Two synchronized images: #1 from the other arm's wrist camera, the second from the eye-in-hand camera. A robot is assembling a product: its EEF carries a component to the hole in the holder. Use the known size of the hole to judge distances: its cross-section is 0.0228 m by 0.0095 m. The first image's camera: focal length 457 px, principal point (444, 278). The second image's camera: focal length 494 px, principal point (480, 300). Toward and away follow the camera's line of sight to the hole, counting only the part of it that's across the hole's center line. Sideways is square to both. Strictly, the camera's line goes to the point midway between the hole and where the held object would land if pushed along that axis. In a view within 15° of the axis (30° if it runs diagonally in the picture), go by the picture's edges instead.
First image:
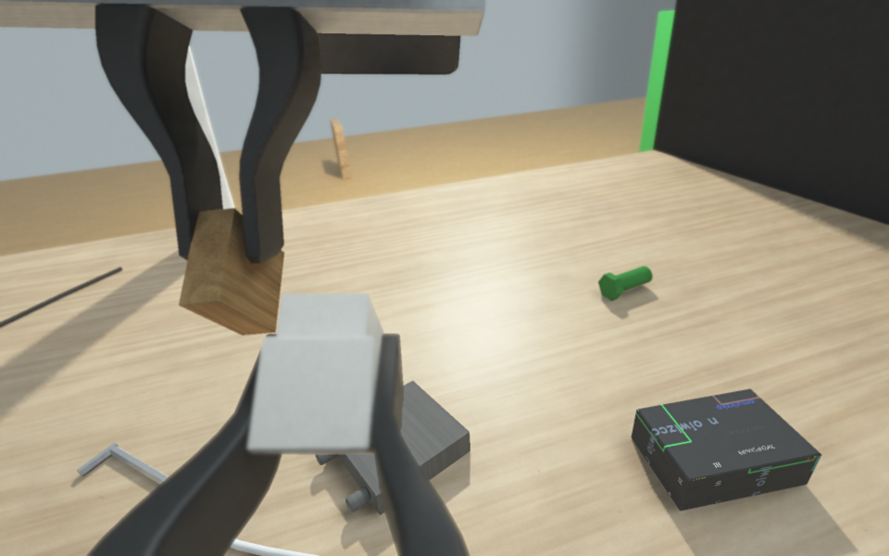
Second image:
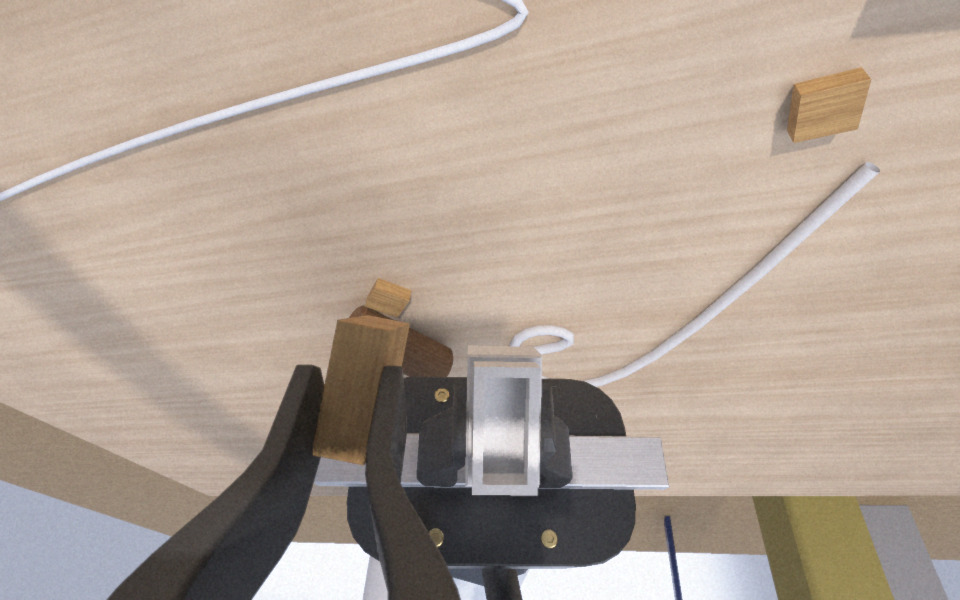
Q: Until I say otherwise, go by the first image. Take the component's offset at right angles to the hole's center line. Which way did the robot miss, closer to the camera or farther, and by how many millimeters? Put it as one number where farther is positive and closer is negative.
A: +20.5 mm

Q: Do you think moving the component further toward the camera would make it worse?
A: No

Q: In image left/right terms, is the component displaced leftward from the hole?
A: Yes

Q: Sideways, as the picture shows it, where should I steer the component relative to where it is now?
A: Further right

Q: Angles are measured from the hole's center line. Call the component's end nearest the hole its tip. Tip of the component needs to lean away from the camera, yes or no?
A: Yes

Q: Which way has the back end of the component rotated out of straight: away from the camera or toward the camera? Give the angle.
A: Away from the camera, 2°

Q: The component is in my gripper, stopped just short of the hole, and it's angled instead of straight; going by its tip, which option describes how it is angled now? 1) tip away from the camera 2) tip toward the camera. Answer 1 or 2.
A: 2
